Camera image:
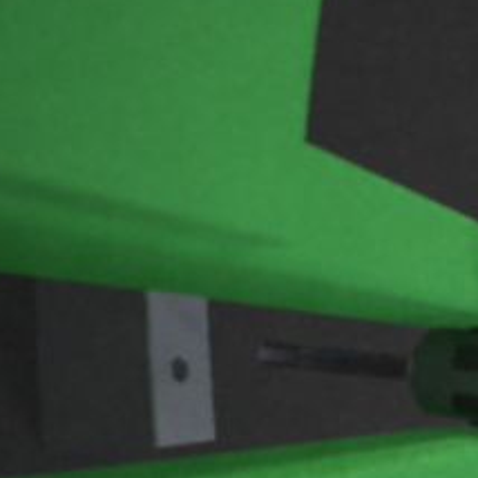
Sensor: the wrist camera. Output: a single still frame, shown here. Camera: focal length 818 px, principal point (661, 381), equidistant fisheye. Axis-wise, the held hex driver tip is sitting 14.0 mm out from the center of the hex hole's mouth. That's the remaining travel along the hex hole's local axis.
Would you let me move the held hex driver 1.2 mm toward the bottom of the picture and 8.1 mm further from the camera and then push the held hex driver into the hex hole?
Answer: Not yet. That move goes the wrong way. Swing the held hex driver's back end 9 degrees toward the top of the picture and 7 degrees further from the camera, pivoting on its tip. Move the held hex driver 1.2 mm toward the bottom of the picture and 8.1 mm nearer to the camera. Then slide it straight in.
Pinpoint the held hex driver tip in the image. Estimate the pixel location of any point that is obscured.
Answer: (264, 353)
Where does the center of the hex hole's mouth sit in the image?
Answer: (180, 369)
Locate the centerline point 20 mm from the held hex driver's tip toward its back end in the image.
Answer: (349, 362)
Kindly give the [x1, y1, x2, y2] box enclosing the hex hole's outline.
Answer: [172, 356, 188, 382]
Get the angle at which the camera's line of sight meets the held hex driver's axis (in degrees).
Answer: 47
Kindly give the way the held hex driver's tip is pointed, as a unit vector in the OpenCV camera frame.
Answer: [-0.96, -0.09, 0.26]
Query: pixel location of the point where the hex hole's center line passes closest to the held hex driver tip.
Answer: (237, 362)
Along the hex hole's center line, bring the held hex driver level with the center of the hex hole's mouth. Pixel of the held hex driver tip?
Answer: (207, 359)
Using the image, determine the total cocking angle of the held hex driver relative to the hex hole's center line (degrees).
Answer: 11
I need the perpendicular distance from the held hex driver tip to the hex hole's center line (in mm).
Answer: 8.2
